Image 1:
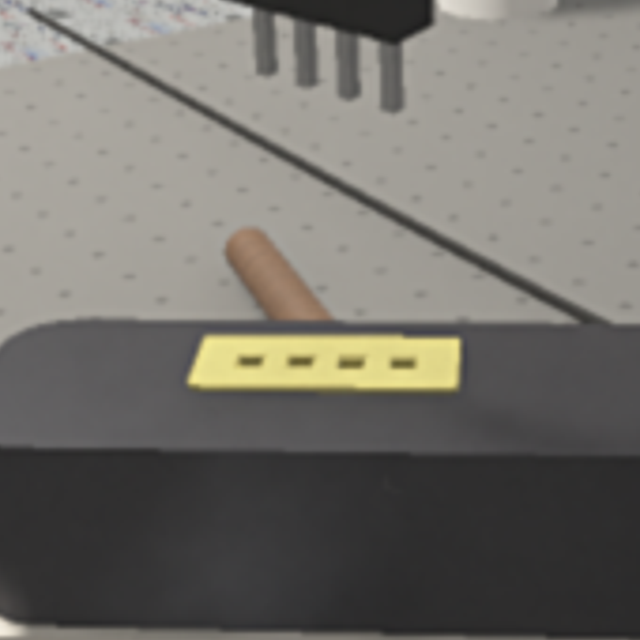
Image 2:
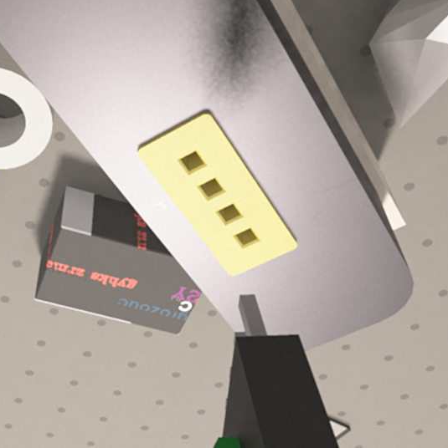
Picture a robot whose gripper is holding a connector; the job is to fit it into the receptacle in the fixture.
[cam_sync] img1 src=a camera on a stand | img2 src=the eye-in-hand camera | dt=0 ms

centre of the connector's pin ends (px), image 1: (328, 91)
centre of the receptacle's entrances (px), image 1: (326, 361)
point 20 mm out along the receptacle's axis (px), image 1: (322, 243)
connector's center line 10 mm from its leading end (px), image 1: (325, 27)
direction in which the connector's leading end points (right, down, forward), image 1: [0.03, 0.89, 0.45]
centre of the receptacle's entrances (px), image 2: (220, 201)
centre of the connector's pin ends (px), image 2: (238, 354)
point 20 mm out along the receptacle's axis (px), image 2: (229, 264)
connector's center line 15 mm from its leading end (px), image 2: (257, 426)
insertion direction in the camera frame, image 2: [0.02, -0.63, 0.78]
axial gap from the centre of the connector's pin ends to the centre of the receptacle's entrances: 44.4 mm
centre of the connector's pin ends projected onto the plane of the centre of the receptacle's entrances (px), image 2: (216, 195)
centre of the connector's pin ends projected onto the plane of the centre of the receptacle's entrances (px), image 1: (338, 361)
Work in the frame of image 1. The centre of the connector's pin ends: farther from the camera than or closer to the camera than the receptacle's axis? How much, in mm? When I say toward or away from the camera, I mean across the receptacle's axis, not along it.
closer, 0.3 mm
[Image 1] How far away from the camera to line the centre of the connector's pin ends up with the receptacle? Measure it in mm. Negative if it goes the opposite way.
0.3
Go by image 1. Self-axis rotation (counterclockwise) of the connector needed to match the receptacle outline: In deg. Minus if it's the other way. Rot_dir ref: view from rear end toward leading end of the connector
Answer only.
34
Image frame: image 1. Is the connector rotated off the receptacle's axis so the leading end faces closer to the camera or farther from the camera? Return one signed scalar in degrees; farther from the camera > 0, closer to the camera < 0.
5
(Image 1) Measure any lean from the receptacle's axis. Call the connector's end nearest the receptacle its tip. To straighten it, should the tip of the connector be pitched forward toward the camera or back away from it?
The tip should be pitched forward toward the camera.
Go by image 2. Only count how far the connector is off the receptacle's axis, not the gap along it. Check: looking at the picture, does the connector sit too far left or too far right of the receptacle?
Too far left
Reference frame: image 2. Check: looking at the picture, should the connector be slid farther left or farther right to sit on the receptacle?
Farther right
